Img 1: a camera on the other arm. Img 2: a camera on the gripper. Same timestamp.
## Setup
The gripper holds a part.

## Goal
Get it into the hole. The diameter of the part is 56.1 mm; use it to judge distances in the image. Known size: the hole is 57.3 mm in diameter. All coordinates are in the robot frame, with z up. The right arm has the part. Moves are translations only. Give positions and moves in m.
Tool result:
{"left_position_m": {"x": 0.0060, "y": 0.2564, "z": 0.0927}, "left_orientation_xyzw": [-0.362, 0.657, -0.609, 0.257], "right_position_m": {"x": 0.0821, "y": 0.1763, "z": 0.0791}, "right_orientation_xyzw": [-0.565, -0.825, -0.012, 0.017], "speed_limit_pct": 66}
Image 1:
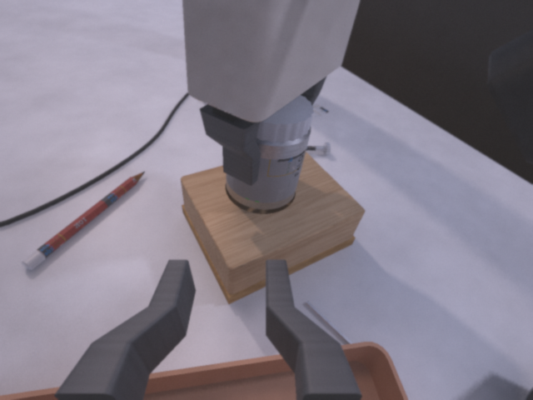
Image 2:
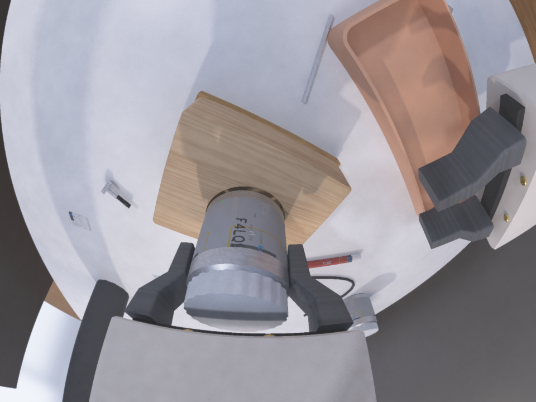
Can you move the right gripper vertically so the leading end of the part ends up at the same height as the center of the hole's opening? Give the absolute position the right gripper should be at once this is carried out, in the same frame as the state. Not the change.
{"x": 0.0821, "y": 0.1763, "z": 0.0779}
